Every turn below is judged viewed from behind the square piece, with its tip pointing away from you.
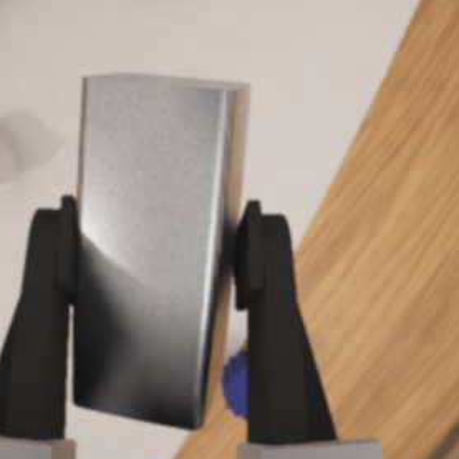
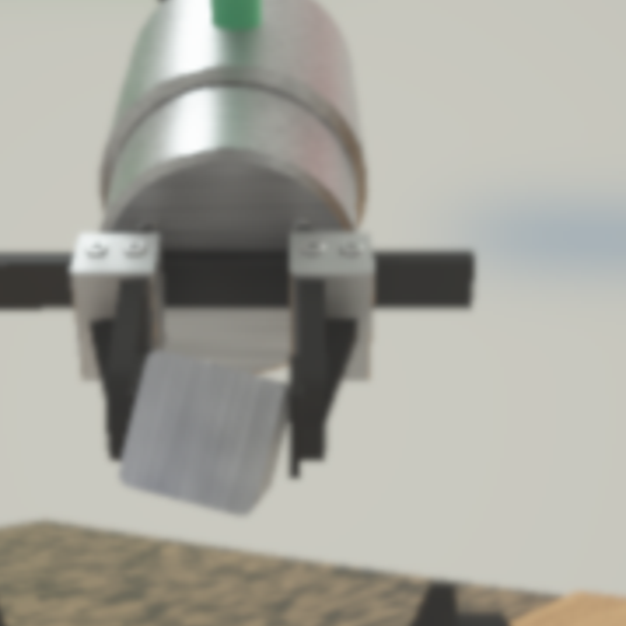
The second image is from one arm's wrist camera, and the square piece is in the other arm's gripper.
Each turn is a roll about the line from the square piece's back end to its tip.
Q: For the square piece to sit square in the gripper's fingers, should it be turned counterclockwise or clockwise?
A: clockwise

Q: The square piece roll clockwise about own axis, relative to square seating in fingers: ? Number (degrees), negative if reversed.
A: -14
